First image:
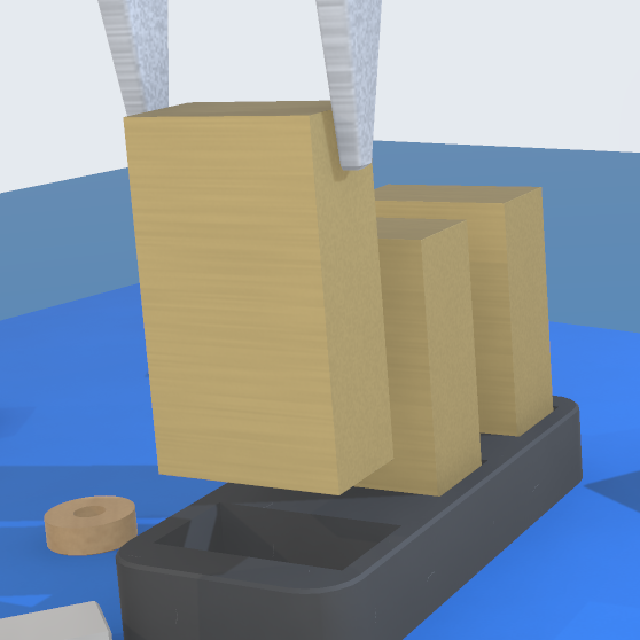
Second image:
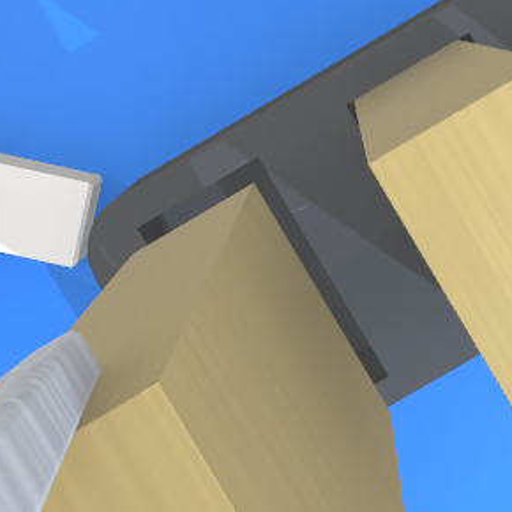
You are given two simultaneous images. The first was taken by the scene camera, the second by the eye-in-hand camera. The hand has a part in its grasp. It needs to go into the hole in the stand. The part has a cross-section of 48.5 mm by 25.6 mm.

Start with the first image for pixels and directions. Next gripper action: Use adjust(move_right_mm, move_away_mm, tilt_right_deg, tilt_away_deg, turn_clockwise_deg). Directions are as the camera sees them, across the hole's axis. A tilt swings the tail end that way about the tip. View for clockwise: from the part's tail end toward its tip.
adjust(-1.1, -0.4, 0, 0, 0)
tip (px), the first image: (276, 466)
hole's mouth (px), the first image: (277, 534)
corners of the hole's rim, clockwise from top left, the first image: (152, 542), (219, 502), (401, 525), (342, 570)
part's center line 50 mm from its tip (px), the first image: (257, 256)
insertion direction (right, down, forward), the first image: [0.07, 0.98, 0.18]
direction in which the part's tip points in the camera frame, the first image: [0.07, 0.98, 0.18]
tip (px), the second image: (261, 333)
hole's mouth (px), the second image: (262, 302)
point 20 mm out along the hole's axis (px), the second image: (253, 340)
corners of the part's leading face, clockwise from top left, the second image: (132, 253), (253, 182), (390, 412), (269, 482)
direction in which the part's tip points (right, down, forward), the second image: [0.02, -0.03, 1.00]
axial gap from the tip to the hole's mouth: 16.3 mm
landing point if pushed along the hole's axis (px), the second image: (268, 302)
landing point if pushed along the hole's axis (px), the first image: (281, 533)
